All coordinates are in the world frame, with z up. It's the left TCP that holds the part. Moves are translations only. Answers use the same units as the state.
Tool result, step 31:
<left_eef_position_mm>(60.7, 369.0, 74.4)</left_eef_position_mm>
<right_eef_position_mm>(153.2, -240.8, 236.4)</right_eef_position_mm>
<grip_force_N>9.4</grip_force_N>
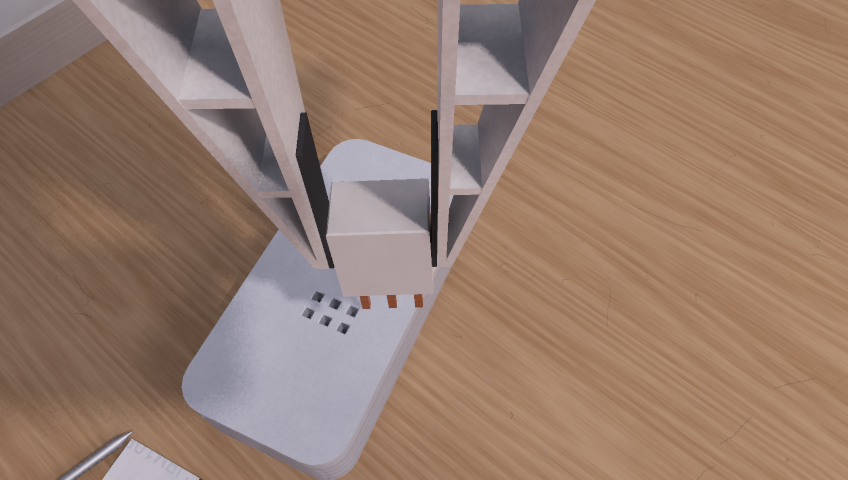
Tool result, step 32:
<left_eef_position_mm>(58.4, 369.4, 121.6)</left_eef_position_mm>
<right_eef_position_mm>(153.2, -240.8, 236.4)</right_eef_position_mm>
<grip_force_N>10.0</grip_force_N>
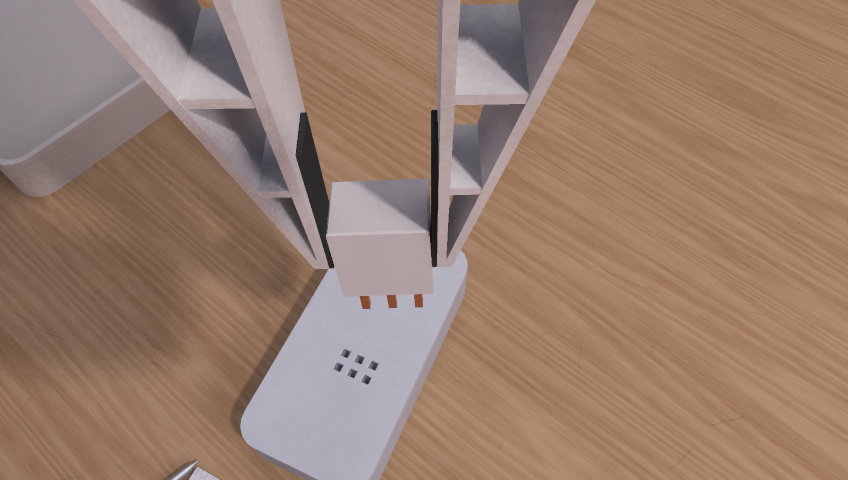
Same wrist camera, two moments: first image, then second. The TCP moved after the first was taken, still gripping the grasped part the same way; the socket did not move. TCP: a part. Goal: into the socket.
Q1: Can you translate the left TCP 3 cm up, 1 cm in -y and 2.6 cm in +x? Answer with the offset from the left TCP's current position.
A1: (26.0, -10.0, 30.0)

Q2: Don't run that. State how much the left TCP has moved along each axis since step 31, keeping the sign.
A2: (-2.3, 0.4, 47.2)

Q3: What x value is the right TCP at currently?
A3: 153.2
